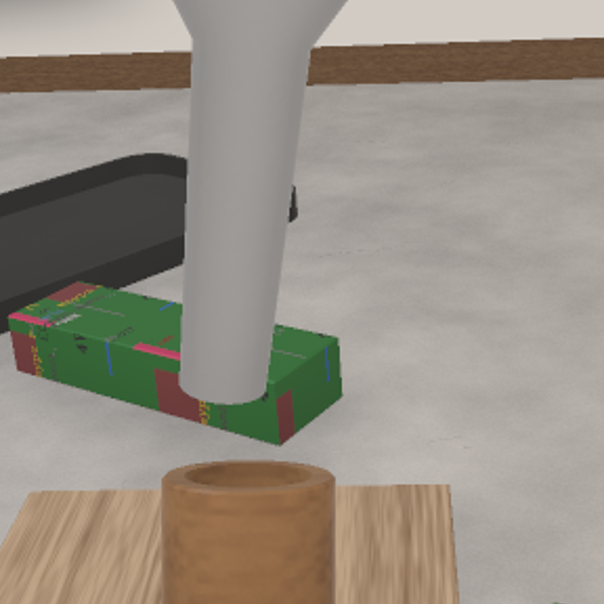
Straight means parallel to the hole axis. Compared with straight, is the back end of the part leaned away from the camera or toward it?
Toward the camera
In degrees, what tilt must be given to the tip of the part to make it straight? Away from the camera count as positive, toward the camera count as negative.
-18°
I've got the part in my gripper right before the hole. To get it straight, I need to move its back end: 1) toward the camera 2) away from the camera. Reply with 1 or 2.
2
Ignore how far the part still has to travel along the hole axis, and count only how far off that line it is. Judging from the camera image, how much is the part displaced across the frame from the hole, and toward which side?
3.3 mm toward the left
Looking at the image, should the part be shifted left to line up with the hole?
No
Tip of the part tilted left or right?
Left
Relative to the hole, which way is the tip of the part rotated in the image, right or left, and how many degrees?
Left, 5 degrees
